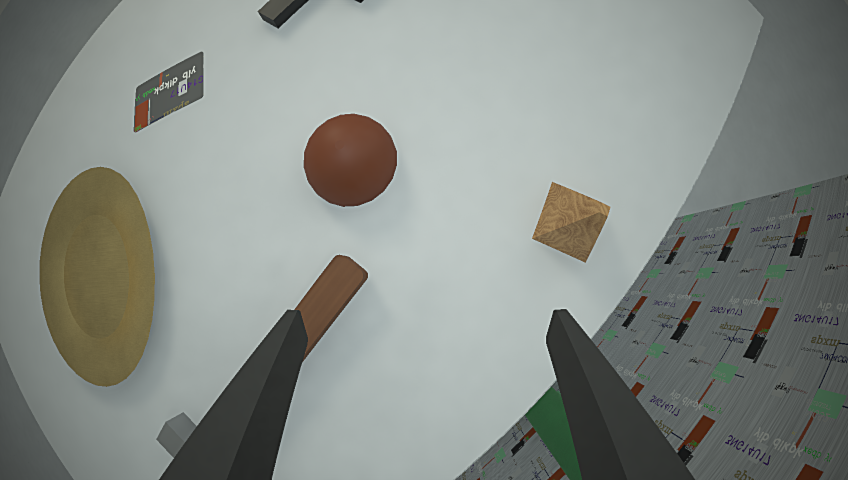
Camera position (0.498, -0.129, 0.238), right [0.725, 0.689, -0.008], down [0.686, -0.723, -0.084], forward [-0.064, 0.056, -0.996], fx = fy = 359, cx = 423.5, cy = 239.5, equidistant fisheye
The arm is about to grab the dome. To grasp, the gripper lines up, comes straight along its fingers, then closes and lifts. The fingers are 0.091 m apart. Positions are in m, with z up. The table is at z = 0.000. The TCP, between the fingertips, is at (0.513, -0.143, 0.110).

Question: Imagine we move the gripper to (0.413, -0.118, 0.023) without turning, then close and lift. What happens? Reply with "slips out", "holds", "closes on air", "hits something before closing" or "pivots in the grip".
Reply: slips out
